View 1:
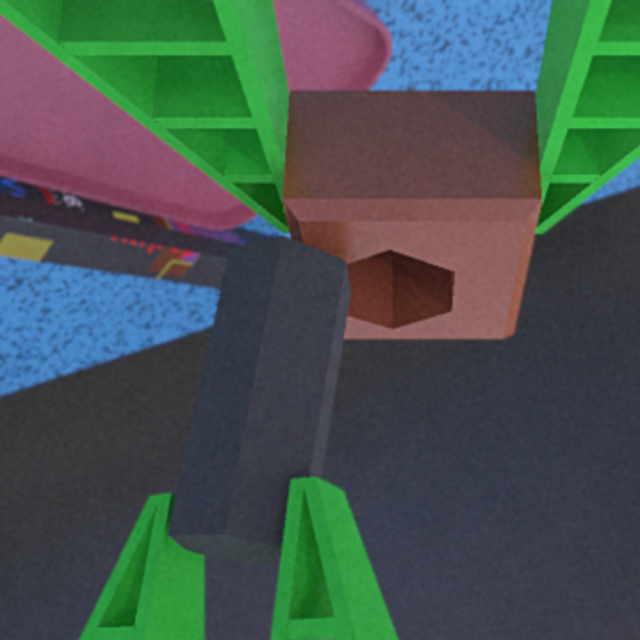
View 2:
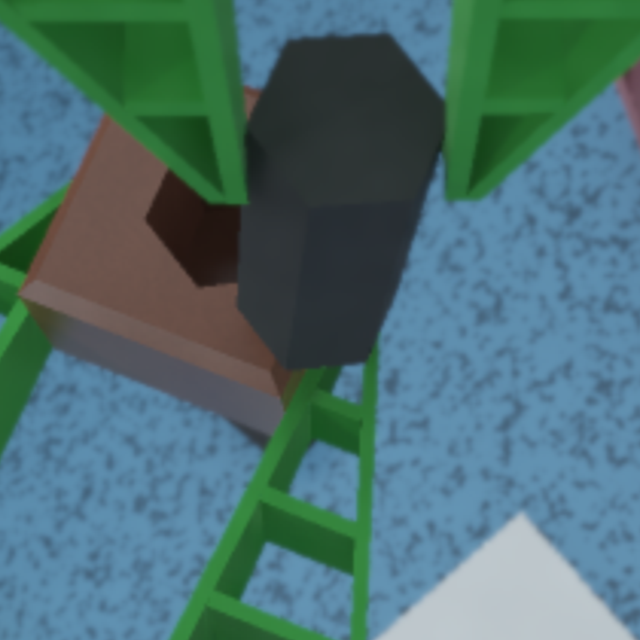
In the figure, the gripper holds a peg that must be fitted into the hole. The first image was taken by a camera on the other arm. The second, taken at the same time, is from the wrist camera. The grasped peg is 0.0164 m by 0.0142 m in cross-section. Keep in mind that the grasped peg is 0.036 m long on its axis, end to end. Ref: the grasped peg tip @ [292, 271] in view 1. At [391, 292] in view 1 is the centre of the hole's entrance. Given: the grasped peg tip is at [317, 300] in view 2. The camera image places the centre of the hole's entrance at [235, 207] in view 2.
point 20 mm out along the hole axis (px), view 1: [389, 430]
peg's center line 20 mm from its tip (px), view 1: [264, 420]
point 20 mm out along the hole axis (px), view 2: [207, 108]
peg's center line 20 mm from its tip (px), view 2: [333, 211]
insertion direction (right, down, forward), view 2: [0.03, 0.17, 0.98]
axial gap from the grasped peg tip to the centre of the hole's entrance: 1.3 mm
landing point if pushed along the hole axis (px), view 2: [318, 305]
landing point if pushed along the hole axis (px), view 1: [292, 263]

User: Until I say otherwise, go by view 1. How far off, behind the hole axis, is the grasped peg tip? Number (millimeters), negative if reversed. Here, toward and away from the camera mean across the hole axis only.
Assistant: -5.5

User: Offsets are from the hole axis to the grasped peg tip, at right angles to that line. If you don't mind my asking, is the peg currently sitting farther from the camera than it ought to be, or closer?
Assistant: closer

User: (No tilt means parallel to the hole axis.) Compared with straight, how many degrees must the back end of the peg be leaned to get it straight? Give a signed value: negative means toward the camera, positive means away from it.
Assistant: -4°

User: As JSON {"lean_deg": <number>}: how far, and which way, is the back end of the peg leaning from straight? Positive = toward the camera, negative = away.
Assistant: {"lean_deg": -4}

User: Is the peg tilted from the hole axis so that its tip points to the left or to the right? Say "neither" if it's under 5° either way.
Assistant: right

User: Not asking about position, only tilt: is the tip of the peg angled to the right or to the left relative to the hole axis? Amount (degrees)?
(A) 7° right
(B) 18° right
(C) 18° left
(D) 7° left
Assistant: A

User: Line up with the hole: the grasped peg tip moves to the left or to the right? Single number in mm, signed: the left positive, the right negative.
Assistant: -12.8

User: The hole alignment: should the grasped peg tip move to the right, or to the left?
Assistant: right

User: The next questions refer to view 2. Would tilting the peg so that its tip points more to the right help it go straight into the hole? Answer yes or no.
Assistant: yes

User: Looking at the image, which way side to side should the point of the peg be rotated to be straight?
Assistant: Right

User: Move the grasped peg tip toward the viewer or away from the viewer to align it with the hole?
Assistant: away

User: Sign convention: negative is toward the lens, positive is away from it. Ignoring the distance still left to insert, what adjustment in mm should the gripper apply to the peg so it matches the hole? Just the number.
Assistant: 12.5
